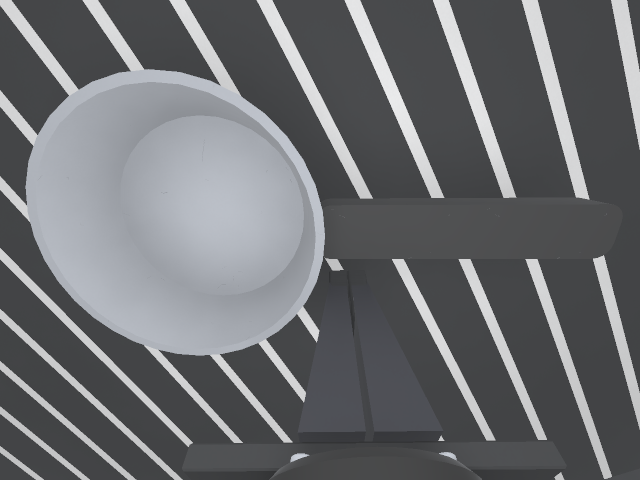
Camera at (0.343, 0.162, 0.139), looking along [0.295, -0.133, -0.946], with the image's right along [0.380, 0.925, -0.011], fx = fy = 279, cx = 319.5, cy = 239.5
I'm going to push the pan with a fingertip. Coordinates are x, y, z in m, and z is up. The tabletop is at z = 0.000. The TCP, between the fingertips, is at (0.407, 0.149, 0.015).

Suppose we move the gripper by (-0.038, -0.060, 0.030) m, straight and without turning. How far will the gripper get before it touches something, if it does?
About 0.009 m

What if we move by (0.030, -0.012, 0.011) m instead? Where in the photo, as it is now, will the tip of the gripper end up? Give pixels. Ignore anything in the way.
(347, 350)

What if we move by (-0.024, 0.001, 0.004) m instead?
(330, 241)

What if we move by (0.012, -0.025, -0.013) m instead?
(309, 304)
